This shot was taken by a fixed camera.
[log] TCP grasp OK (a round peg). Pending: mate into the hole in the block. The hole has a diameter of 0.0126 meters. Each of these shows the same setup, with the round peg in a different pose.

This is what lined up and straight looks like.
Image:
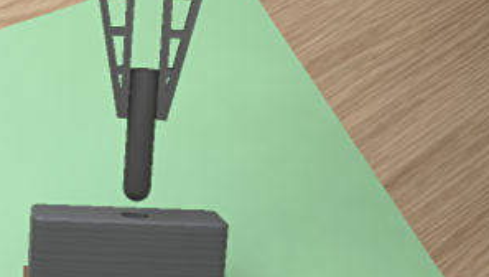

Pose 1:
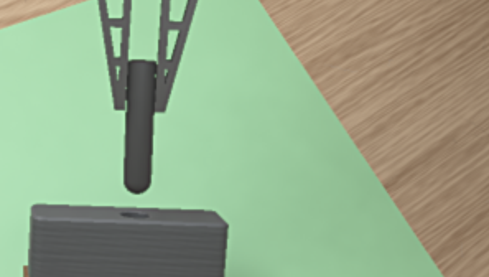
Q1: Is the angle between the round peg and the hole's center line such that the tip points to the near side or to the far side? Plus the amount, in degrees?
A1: Far side, 1°
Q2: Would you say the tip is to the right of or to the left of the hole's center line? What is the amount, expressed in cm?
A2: Right, 0.02 cm

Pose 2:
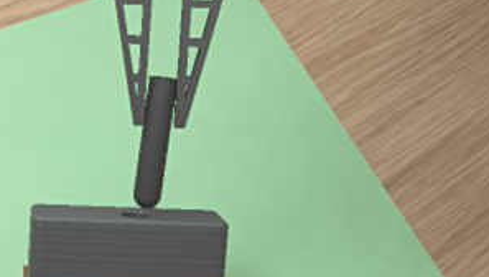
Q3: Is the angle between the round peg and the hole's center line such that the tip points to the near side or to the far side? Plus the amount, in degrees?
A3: Near side, 2°
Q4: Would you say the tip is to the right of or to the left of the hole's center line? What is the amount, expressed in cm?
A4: Right, 0.43 cm

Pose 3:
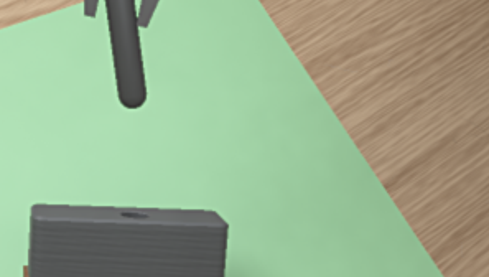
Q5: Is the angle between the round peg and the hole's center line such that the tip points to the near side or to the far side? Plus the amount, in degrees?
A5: Far side, 4°
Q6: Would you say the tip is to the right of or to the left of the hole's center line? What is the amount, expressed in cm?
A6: Left, 0.33 cm

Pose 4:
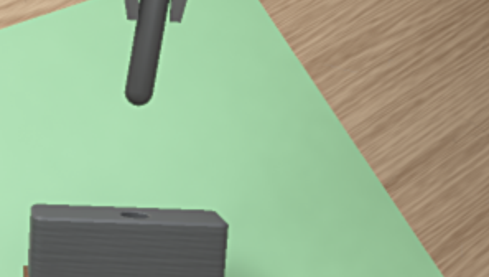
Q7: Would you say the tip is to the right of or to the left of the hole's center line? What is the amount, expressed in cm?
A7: Left, 0.24 cm

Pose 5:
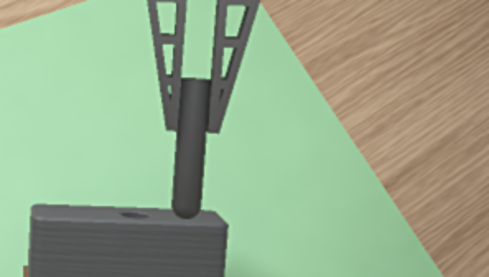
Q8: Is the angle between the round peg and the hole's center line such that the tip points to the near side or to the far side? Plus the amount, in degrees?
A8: Near side, 3°
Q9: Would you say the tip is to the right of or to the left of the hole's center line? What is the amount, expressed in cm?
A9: Right, 2.12 cm

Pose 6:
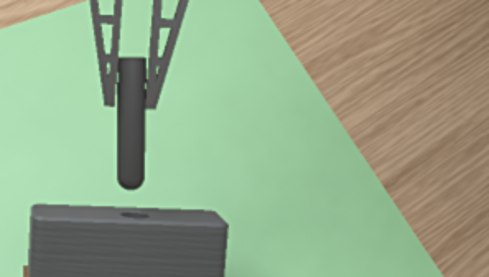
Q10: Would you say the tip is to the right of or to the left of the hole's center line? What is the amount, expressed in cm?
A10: Left, 0.26 cm

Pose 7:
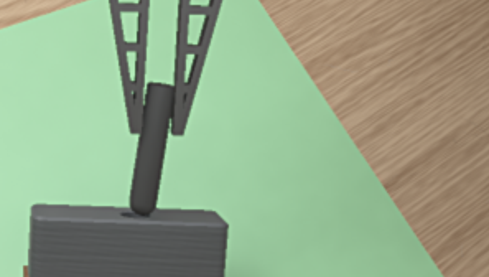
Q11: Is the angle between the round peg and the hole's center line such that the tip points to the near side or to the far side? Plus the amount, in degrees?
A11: Far side, 1°
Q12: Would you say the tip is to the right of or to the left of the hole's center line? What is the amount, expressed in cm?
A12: Right, 0.25 cm
